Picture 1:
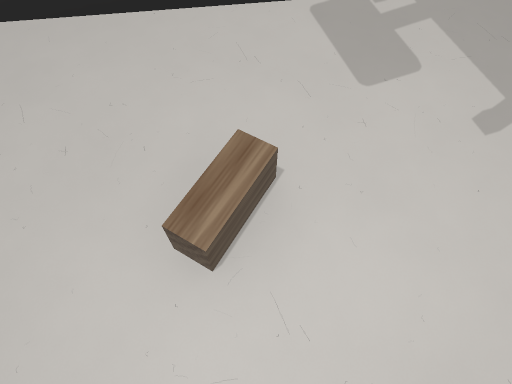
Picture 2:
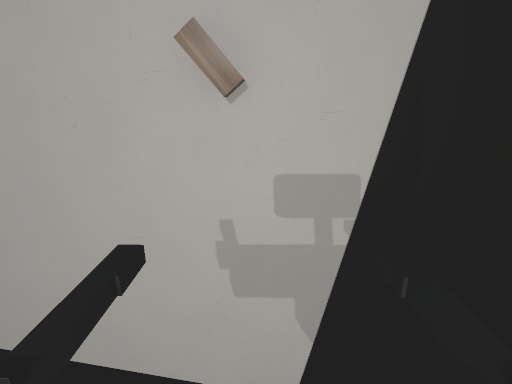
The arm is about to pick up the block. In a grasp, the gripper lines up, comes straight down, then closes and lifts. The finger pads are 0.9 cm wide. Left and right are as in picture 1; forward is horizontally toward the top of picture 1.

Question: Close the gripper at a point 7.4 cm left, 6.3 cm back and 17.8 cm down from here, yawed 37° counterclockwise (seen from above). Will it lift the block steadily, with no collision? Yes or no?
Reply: Yes
